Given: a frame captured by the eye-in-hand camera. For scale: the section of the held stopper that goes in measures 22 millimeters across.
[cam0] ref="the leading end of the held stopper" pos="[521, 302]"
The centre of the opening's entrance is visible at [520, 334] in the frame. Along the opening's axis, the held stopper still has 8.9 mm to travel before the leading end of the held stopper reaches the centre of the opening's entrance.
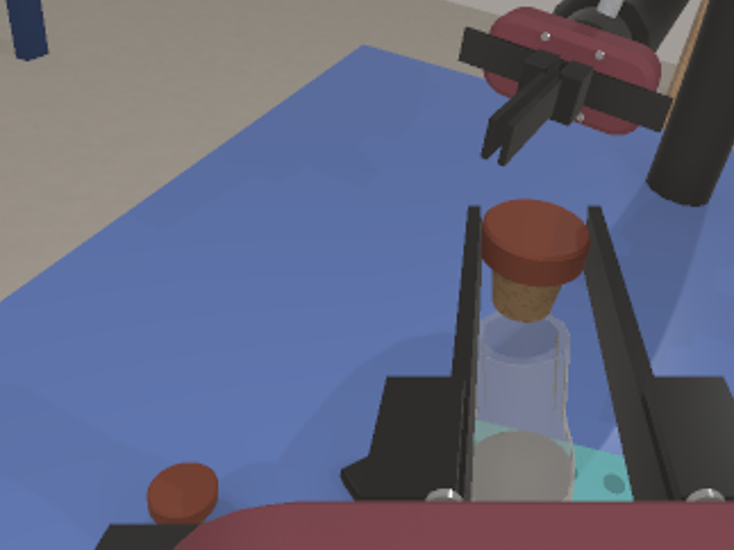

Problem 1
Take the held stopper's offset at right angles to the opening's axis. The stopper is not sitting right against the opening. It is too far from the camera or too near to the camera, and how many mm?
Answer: Too far from the camera, by 3.9 mm.

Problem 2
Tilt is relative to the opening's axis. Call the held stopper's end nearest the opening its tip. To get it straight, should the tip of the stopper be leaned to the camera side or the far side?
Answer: Lean it 6° to the camera side.

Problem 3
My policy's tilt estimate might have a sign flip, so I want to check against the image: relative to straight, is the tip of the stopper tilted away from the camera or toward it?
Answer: The tip is tilted away from the camera.

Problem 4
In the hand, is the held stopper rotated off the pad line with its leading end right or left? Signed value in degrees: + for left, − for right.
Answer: +8

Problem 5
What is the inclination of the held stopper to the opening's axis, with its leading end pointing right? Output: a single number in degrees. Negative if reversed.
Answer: -9

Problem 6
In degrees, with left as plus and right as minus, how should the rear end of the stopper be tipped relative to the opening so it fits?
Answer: +9°

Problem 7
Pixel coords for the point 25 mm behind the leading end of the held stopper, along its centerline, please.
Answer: [536, 233]

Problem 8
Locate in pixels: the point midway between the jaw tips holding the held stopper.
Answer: [533, 238]

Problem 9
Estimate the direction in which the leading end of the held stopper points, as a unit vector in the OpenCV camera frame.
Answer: [-0.14, 0.82, 0.55]

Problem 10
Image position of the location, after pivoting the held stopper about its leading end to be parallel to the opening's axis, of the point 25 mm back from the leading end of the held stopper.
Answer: [523, 227]

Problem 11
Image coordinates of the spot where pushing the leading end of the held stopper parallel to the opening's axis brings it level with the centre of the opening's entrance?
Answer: [521, 327]

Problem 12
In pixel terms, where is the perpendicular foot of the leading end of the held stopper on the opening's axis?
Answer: [521, 309]

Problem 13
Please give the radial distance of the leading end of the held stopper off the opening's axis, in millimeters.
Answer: 3.9 mm
